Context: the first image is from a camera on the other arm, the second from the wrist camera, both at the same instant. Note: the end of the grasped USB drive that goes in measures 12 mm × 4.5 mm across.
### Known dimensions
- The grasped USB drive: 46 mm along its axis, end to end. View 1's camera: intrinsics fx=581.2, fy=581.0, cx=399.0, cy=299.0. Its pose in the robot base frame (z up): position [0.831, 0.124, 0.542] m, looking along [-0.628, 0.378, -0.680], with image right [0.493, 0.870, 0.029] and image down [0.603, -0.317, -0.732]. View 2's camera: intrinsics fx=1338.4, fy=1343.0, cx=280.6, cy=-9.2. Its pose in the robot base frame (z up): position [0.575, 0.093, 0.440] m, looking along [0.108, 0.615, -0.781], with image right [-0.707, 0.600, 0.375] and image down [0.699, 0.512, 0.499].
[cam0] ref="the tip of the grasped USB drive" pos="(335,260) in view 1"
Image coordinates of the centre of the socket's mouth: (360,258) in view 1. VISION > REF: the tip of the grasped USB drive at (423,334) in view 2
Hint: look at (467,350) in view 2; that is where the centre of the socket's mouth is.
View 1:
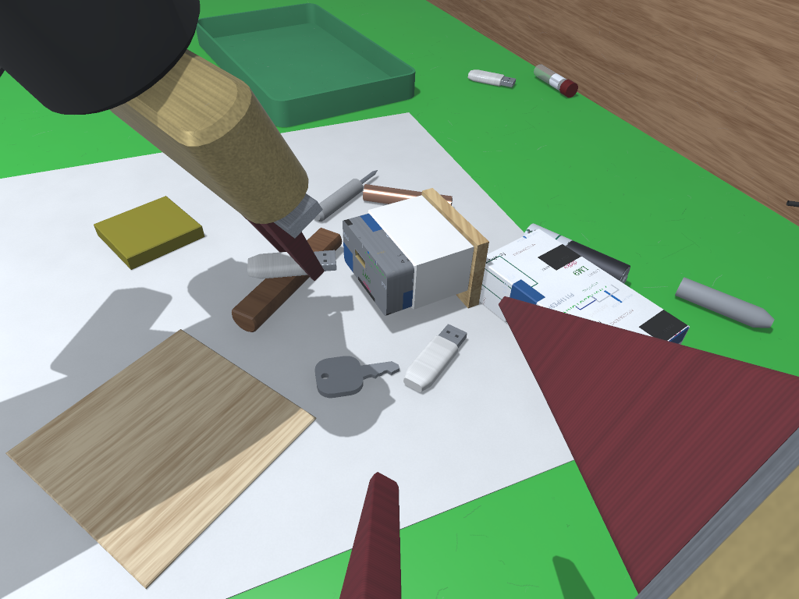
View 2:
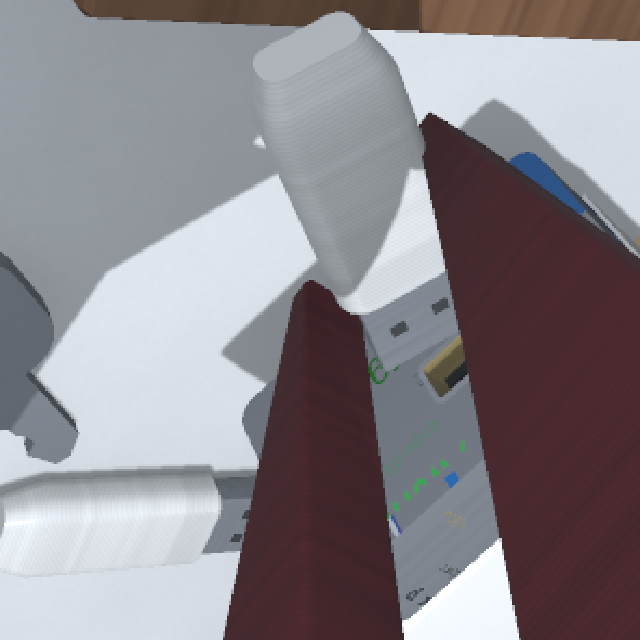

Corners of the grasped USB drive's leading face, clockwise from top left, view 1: (335,249), (335,256), (336,270), (336,264)

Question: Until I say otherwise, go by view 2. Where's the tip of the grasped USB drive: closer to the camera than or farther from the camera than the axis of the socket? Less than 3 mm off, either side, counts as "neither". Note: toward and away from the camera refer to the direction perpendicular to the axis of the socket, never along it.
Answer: Closer

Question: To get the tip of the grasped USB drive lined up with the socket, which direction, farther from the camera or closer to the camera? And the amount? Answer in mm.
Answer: Farther, 4.1 mm
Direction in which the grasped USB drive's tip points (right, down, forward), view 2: [0.30, 0.75, 0.59]
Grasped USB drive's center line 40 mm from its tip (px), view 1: (259,266)

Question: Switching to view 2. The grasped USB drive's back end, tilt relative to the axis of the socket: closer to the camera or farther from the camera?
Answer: Closer

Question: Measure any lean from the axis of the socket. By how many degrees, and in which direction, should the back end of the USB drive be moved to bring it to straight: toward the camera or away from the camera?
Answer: 5°, away from the camera
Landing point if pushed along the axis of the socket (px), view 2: (483,377)
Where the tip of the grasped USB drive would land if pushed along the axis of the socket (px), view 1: (360,252)
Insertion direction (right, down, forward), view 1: [0.88, -0.30, 0.37]
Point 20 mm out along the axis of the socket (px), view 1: (326,269)
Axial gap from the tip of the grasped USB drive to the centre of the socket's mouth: 14.2 mm
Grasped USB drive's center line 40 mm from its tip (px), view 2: (323,89)
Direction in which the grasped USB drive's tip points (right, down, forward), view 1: [0.99, -0.09, 0.10]

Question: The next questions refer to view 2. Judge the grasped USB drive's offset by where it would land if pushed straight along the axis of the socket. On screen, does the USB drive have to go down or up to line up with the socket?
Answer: Up

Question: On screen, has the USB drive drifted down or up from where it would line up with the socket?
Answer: Down

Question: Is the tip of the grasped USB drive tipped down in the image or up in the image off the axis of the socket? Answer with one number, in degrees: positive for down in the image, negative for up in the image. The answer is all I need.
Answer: 20

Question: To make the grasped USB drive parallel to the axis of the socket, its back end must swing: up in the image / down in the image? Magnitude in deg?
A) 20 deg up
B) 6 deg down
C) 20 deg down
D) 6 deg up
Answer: C
